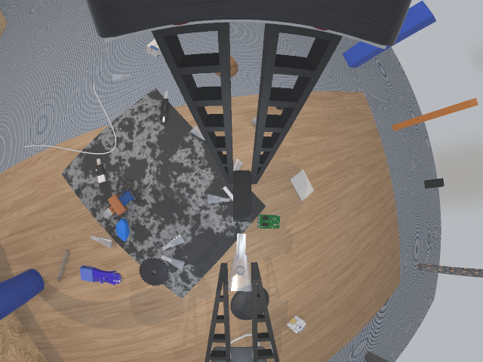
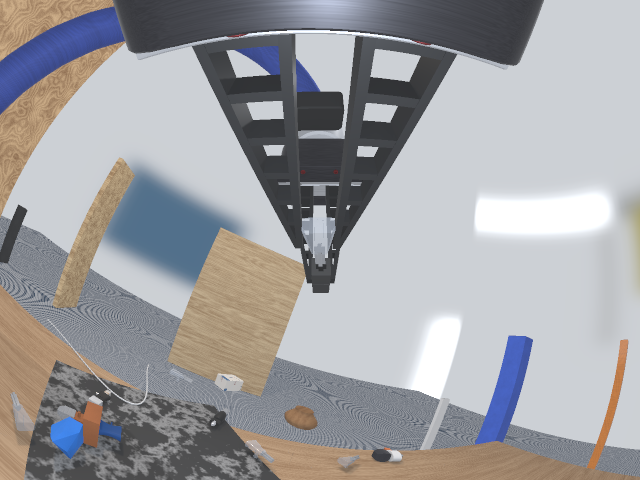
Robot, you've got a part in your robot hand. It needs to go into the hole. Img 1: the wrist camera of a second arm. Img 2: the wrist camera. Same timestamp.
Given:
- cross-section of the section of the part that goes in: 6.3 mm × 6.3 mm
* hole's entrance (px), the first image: [242, 220]
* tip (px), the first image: [241, 233]
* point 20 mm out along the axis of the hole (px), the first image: [242, 248]
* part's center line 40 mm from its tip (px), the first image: [239, 288]
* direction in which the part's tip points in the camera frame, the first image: [0.03, -0.94, 0.33]
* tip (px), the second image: [320, 262]
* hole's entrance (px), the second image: [321, 266]
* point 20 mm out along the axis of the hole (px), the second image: [321, 252]
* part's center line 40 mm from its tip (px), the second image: [318, 226]
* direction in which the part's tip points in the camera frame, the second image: [0.03, 0.53, 0.85]
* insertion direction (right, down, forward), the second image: [0.00, 0.51, 0.86]
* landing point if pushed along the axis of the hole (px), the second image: [320, 268]
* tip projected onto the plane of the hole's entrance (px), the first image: [241, 220]

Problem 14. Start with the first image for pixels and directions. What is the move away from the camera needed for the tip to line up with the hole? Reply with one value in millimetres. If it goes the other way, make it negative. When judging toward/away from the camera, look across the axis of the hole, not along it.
-1.4

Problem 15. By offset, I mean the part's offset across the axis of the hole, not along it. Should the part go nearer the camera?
Yes

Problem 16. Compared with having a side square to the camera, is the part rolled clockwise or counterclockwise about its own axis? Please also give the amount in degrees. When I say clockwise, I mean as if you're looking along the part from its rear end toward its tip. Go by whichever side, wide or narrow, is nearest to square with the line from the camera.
Can't tell exactly from this view: somewhere between 24° clockwise and 29° counterclockwise. A closer look or another angle would help.

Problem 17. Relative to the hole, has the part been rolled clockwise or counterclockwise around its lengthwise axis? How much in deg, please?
Can't tell exactly from this view: somewhere between 20° clockwise and 8° counterclockwise. A closer look or another angle would help.

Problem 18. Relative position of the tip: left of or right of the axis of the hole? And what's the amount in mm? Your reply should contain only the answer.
left, 0.6 mm

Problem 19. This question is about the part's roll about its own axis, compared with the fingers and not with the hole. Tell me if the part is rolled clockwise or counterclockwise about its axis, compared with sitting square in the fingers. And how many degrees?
Can't tell exactly from this view: somewhere between 12° clockwise and 16° counterclockwise. A closer look or another angle would help.

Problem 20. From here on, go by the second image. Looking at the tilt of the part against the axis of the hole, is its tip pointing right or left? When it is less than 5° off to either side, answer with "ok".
ok
